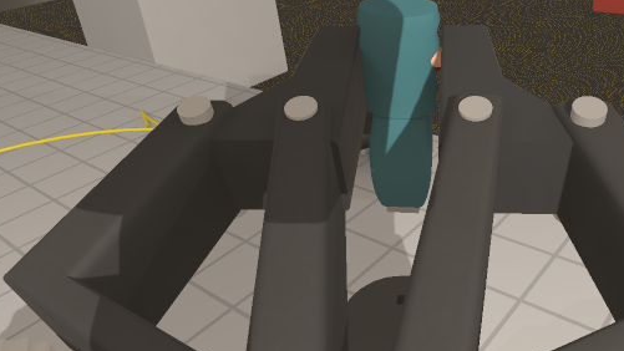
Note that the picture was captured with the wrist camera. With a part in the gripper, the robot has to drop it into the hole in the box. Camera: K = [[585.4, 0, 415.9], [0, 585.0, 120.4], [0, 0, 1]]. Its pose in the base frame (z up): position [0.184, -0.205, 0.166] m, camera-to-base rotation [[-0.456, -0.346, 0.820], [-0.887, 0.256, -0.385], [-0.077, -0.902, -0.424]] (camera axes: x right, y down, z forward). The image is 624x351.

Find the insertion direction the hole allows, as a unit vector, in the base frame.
[0.00, 0.00, -1.00]
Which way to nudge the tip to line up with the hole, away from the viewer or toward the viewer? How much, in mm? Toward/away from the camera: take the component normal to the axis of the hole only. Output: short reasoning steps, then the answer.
Tip at [403, 208], hole at [413, 300]
Gap along the axis ≈ 25.6 mm
Pushed straight in, it lands at [413, 300]
Its miss has a component of 0.2 px toward the viewer
Scale that way ≈ 3.0 px/mm
Offset = 0.2 / 3.0 = 0.1 mm
=> Away, 0.1 mm
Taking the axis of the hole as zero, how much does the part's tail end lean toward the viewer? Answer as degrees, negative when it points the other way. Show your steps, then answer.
If it were straight, the part would be seen about 57° from end-on
It's seen about 39° from end-on
Its tail end leans 57 - 39 = 18° toward the viewer, so its tip points away from the viewer
=> 18
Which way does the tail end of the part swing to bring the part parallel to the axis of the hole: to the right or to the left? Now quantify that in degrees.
Left, 3°
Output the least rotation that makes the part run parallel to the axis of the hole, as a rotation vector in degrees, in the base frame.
[4, 17, 0]
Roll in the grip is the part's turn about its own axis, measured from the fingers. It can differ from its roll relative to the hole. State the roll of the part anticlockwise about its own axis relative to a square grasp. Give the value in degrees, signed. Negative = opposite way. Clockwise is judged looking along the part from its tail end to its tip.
0
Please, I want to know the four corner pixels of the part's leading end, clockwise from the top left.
[388, 203], [419, 204], [419, 213], [387, 212]
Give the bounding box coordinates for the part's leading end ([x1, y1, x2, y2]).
[387, 203, 419, 213]
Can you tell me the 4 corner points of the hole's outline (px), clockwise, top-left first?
[398, 295], [429, 295], [428, 305], [396, 304]
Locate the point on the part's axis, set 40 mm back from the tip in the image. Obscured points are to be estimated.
[399, 56]
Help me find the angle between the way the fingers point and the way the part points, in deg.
91°
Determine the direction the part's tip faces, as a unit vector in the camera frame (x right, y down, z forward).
[0.00, 0.74, 0.67]
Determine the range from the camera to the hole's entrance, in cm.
14.3 cm
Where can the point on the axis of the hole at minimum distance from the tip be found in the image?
[403, 208]
